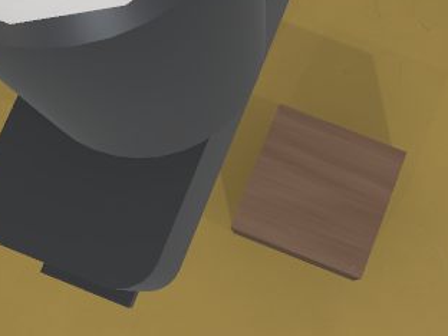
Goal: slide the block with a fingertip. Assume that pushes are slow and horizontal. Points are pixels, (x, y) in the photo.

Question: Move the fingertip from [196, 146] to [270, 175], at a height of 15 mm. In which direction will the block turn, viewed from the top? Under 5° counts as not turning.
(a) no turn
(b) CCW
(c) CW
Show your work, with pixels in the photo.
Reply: In the photo, it goes mostly right.
The center of mass is at [317, 194].
The push's line passes through the center of mass.
Pushing right, through the center of mass, slides it with almost no turn.
Answer: a
